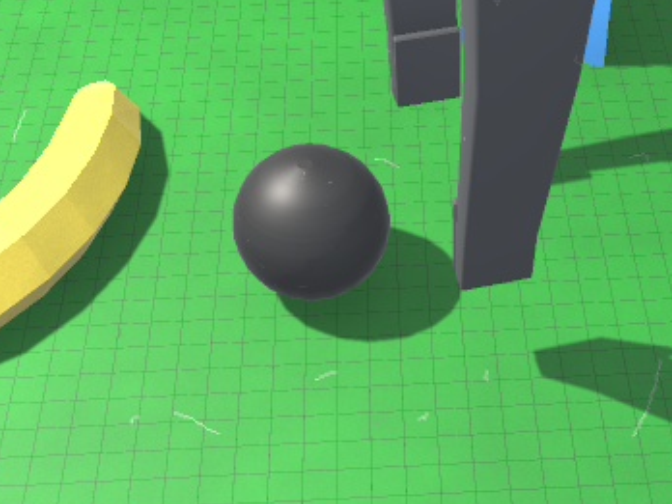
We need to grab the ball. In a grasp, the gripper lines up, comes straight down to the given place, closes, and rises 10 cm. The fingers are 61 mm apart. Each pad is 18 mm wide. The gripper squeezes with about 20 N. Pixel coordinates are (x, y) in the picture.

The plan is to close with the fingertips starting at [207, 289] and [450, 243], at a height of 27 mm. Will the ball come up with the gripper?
No.
